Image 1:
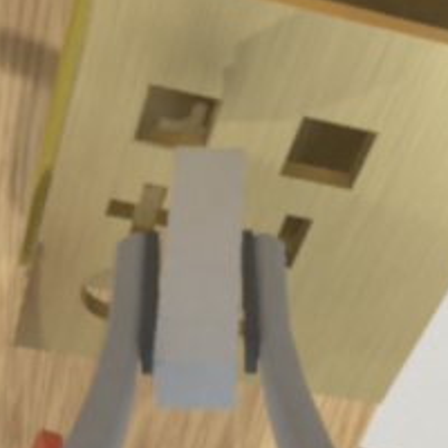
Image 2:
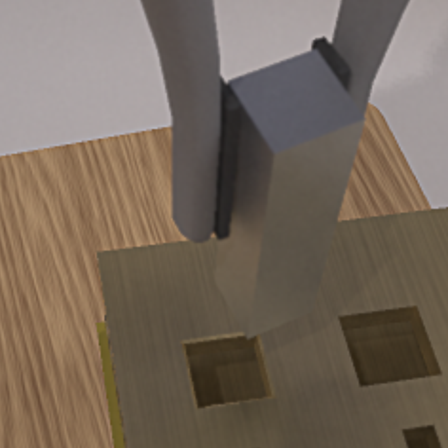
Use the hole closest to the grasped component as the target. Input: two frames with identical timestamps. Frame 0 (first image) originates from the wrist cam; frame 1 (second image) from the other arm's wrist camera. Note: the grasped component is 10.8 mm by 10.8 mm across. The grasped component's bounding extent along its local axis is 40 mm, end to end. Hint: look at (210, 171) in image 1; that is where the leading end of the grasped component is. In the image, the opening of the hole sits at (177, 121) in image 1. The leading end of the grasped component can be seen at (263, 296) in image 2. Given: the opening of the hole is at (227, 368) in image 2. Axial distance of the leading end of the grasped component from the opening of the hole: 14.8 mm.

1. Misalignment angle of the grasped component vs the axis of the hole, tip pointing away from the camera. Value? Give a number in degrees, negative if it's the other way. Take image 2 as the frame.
5
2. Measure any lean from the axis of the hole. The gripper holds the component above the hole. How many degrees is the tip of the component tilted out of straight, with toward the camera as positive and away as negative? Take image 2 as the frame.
-5°
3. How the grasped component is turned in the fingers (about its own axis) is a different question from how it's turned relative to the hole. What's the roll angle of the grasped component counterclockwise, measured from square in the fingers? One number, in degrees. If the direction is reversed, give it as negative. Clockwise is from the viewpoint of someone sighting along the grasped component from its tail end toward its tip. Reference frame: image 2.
0
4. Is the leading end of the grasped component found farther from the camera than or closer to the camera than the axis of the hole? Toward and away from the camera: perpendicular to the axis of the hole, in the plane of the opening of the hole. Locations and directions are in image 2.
Farther
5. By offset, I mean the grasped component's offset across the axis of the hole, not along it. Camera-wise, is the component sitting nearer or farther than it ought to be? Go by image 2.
farther
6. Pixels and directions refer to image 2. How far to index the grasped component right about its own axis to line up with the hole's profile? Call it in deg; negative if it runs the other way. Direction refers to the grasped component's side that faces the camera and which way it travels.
-15
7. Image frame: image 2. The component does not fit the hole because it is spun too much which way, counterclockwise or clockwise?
counterclockwise
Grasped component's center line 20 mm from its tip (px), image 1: (203, 267)
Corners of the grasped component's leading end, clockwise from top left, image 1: (176, 146), (244, 148), (243, 196), (177, 193)
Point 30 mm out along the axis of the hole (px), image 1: (172, 244)
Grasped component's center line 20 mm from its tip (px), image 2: (276, 215)
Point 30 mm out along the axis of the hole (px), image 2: (240, 250)
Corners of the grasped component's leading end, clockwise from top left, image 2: (215, 281), (278, 256), (312, 311), (247, 339)
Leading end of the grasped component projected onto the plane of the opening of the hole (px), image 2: (254, 349)
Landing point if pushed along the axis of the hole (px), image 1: (210, 115)
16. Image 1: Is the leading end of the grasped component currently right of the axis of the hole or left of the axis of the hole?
Right
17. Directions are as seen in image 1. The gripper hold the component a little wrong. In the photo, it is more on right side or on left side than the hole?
Right side
